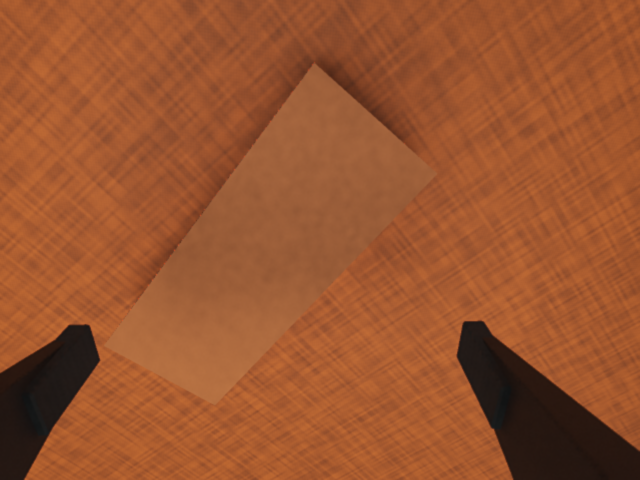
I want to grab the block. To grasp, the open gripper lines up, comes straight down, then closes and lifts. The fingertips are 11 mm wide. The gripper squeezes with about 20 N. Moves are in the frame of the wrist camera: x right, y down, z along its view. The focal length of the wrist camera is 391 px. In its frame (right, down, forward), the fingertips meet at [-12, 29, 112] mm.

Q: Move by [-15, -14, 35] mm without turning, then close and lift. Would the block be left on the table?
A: Yes.

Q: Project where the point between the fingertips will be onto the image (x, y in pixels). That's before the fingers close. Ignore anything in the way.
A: [248, 279]

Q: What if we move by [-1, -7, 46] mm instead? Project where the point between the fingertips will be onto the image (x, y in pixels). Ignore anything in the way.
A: [289, 293]

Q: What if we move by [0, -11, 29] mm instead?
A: [287, 290]

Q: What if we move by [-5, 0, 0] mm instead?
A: [262, 340]

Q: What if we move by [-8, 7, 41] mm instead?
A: [268, 330]
